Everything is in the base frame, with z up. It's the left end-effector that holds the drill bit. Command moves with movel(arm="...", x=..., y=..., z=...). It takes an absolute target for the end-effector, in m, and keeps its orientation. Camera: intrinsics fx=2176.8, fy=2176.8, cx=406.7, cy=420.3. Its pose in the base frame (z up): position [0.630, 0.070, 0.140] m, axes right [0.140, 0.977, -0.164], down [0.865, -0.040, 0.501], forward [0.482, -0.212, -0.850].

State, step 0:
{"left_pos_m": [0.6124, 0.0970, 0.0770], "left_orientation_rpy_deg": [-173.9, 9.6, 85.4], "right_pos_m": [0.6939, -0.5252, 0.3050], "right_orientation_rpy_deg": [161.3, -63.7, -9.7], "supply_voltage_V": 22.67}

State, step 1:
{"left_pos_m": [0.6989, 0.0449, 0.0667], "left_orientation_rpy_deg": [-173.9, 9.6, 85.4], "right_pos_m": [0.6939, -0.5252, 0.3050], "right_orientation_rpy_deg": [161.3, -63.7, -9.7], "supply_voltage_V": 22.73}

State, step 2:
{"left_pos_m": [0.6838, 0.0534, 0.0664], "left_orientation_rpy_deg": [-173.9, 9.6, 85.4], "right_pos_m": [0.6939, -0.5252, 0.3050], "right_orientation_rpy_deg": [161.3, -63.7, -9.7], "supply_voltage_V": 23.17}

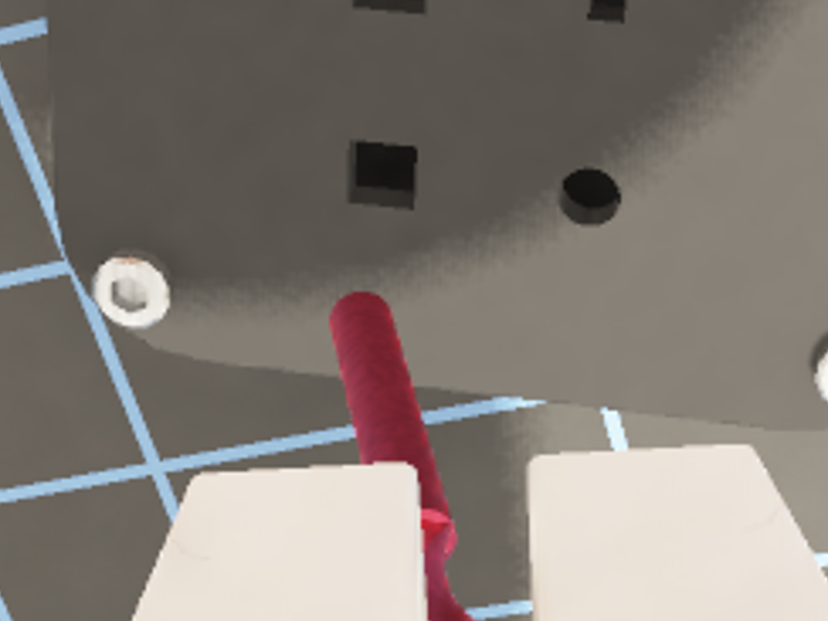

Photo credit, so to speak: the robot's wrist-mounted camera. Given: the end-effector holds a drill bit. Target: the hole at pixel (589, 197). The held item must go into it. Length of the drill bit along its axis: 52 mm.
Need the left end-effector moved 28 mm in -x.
movel(arm="left", x=0.6558, y=0.0534, z=0.0664)
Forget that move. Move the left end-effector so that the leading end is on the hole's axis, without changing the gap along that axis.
movel(arm="left", x=0.6863, y=0.0640, z=0.0664)
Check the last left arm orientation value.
[-173.9, 9.6, 85.4]
